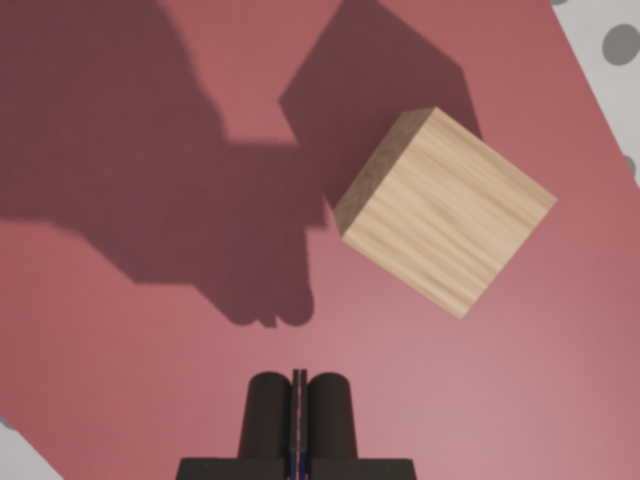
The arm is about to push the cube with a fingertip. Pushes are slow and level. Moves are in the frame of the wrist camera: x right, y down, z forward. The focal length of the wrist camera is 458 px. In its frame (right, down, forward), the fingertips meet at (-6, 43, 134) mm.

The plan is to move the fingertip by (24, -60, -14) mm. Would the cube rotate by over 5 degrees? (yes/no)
yes

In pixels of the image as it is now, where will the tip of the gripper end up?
(386, 175)

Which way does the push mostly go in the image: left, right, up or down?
up

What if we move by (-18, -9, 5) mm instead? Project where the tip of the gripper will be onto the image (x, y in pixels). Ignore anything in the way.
(240, 352)

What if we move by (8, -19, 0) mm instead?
(326, 323)
